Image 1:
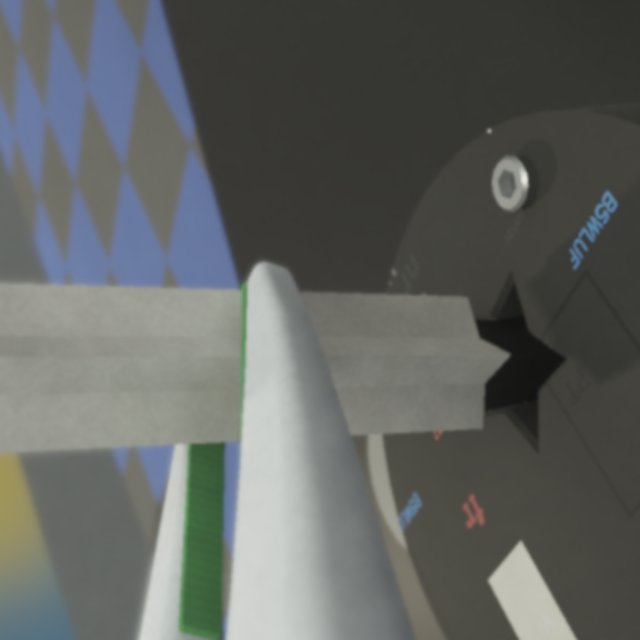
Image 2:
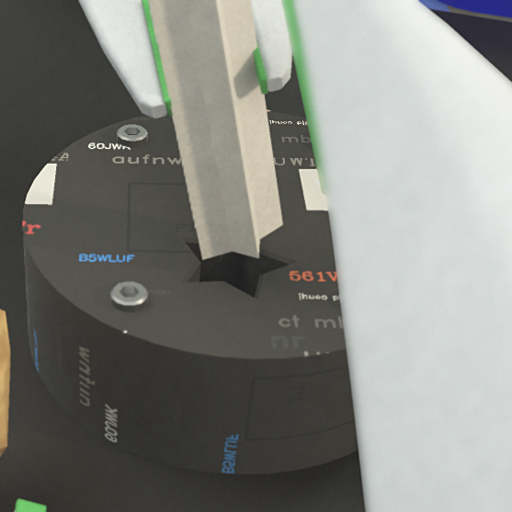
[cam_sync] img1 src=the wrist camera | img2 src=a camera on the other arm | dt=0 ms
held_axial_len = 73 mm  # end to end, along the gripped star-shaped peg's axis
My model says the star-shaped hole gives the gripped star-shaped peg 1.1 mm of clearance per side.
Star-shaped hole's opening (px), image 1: (506, 363)
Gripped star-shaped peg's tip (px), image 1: (460, 365)
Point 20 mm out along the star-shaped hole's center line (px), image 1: (370, 388)
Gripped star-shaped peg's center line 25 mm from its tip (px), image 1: (298, 367)
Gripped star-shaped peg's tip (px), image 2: (236, 235)
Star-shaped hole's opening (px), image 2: (232, 260)
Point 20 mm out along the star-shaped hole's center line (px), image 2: (242, 169)
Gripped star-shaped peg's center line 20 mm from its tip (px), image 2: (219, 142)
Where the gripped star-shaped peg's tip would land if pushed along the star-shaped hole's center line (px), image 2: (233, 263)
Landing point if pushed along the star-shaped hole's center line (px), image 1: (503, 357)

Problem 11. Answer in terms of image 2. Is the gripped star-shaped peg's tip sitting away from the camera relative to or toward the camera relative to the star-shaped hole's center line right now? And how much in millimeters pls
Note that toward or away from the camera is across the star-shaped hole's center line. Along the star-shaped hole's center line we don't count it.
1 mm toward

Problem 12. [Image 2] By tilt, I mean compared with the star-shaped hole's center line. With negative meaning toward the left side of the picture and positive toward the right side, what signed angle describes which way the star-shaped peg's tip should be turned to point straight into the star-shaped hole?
-12.8°

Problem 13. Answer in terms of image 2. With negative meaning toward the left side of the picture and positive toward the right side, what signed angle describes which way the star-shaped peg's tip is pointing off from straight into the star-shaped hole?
+12.8°

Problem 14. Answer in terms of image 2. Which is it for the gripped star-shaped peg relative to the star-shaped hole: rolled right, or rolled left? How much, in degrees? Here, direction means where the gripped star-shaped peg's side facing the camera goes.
5.7° right

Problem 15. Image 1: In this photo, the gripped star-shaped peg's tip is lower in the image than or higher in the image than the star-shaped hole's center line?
Higher
